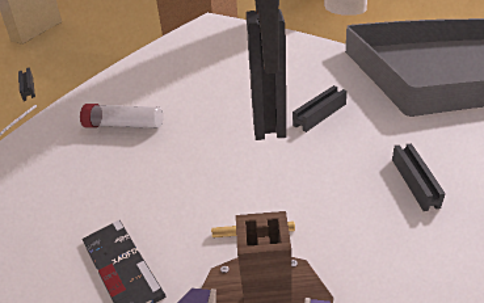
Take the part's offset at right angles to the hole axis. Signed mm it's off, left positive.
-5.6 mm
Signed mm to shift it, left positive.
5.6 mm
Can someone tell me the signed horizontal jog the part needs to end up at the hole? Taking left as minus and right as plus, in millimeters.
-5.6 mm
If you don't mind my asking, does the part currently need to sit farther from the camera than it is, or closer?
closer
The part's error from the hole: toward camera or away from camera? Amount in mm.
Away from camera, 40.4 mm.
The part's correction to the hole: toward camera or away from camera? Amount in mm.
Toward camera, 40.4 mm.
